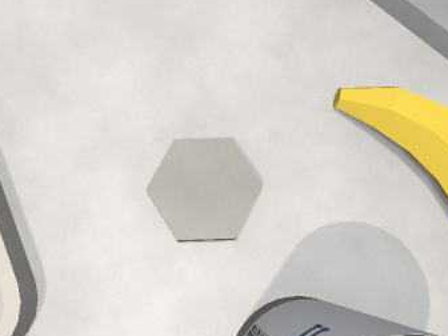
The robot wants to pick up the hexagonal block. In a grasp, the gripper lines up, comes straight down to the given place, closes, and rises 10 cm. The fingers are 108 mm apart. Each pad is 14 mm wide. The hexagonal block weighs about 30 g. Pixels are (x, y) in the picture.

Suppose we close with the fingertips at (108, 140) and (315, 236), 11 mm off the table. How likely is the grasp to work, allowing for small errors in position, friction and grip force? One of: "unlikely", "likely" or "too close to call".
likely
